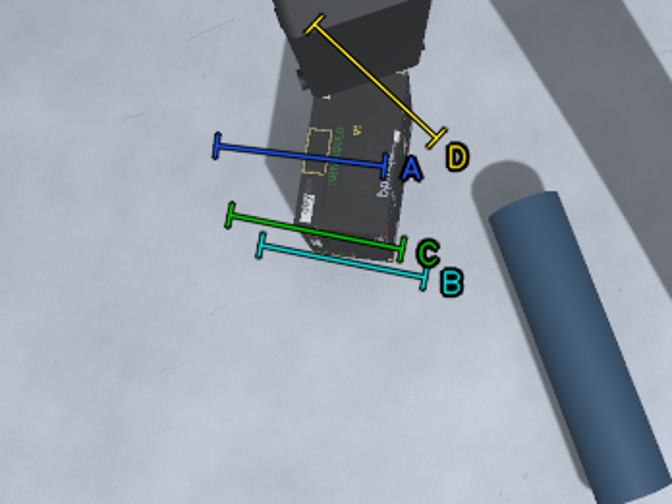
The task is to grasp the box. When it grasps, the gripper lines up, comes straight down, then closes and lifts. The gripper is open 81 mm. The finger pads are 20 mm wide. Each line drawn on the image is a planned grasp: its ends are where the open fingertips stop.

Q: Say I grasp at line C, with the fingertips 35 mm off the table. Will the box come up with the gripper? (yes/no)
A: yes
